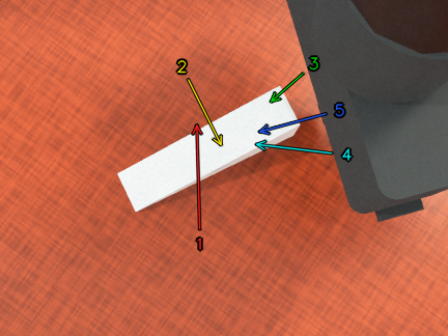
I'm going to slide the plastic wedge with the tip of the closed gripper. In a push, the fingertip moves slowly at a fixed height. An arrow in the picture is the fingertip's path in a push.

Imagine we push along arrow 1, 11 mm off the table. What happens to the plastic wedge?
It slides, and turns clockwise by about 40° (seen from above).

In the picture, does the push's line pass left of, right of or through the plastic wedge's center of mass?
Left of it

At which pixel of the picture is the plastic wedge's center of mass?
(228, 141)

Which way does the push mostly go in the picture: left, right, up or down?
up

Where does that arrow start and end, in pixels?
From (199, 229) to (196, 125)
